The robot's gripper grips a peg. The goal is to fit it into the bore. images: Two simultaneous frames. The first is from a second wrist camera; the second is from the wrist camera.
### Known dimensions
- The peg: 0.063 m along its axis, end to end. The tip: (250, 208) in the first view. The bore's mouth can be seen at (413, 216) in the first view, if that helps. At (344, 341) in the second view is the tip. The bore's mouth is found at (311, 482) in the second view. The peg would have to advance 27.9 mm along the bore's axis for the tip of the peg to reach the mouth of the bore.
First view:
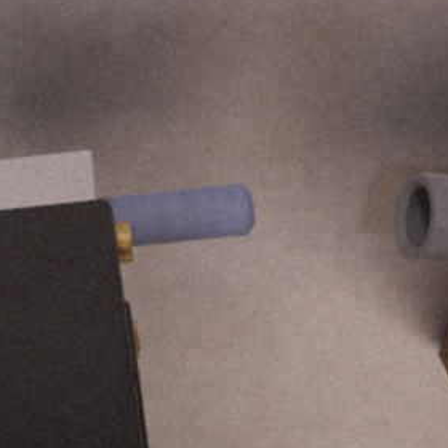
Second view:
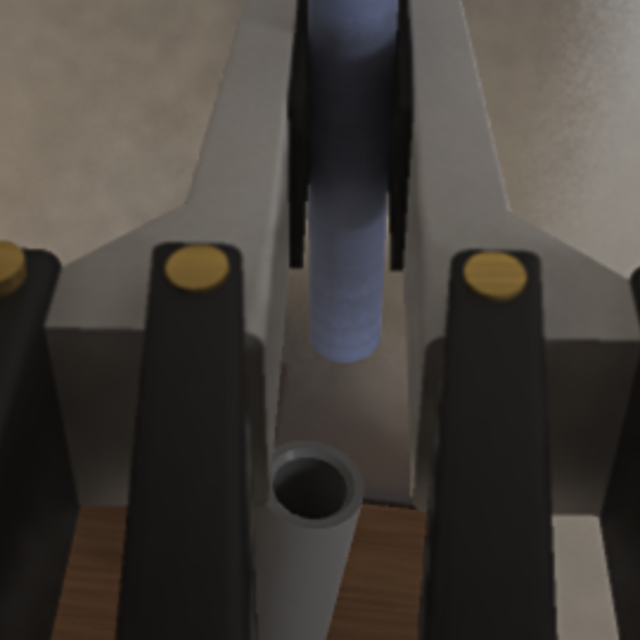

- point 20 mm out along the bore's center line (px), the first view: (295, 208)
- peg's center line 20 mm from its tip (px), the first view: (135, 220)
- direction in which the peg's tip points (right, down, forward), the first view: [0.99, -0.10, -0.08]
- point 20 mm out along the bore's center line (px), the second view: (334, 379)
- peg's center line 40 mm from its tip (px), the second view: (351, 86)
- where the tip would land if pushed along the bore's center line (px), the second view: (310, 489)
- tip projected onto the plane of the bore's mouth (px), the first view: (415, 220)

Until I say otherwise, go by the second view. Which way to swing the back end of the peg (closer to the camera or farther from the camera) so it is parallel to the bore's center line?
farther

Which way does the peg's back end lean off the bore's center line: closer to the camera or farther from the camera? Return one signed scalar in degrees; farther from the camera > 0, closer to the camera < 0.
-7

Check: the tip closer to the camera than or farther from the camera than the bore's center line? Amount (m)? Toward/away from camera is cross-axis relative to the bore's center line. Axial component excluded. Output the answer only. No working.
closer, 0.0011 m
